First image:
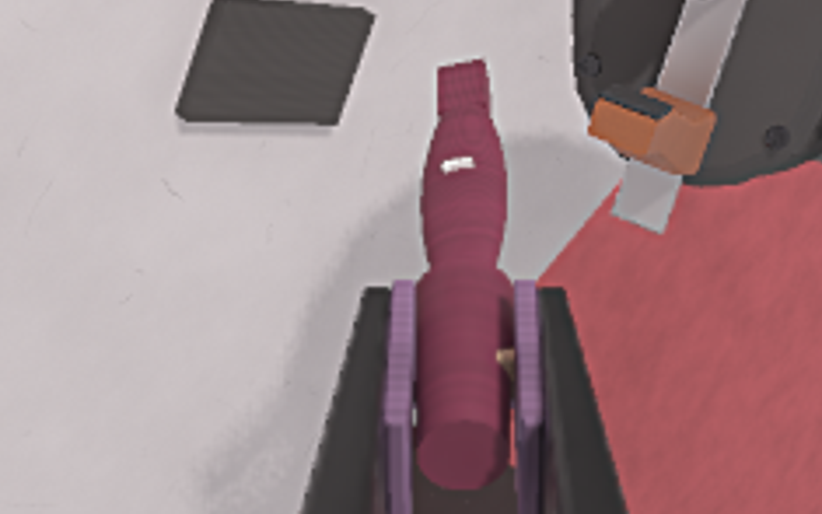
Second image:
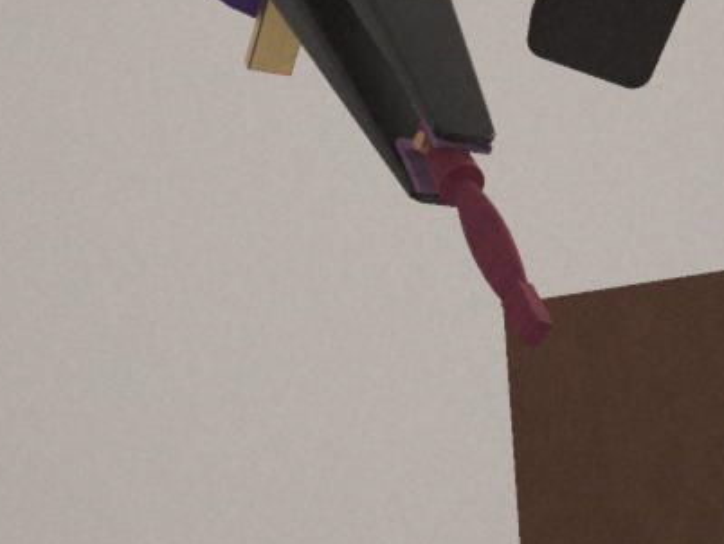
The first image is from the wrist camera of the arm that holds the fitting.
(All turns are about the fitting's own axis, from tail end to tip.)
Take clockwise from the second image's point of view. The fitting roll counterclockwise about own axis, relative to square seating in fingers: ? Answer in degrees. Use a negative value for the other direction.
-13

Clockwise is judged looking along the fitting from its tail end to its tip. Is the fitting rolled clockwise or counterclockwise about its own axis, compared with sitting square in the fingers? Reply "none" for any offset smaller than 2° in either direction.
Counterclockwise

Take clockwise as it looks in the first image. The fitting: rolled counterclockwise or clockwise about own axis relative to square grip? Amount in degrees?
Counterclockwise, 13°

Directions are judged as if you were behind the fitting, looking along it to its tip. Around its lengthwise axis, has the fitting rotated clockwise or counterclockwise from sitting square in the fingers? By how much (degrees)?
Counterclockwise, 13°
